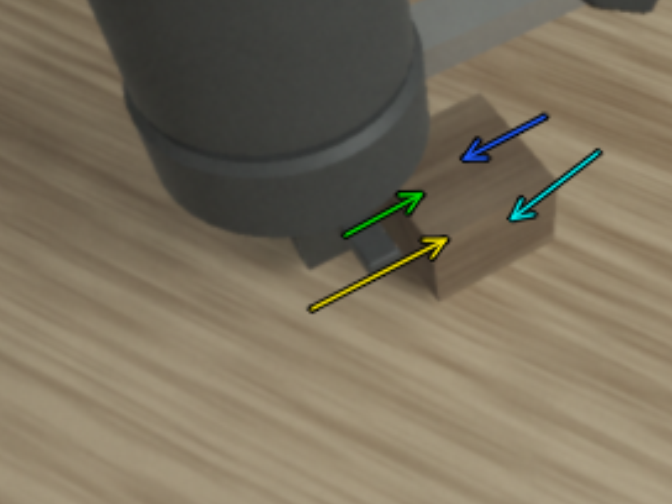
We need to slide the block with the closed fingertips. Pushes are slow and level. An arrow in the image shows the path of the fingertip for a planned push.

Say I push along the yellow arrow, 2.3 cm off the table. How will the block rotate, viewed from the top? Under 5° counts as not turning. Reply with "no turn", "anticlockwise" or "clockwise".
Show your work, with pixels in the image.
The push goes from [311, 309] to [444, 239].
In the image, it goes mostly right.
The center of mass is at [459, 196]. Projected to the push's height, it's at [458, 178].
The push's line passes below the center of mass.
Pushing right, below the center of mass, turns it counterclockwise.
Answer: anticlockwise
